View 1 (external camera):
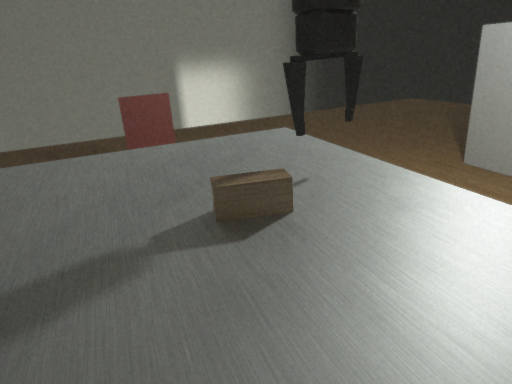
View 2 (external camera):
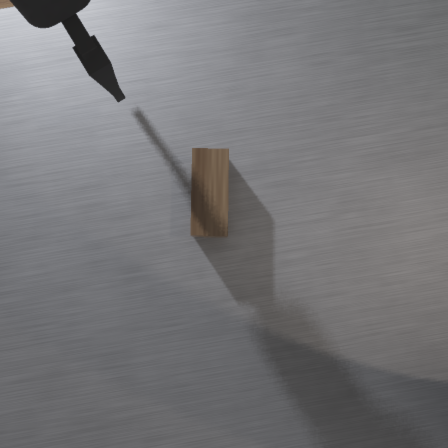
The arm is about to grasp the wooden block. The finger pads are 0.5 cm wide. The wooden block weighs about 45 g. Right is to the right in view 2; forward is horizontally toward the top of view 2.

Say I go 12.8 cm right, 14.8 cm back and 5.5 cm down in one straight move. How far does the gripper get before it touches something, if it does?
About 8.1 cm
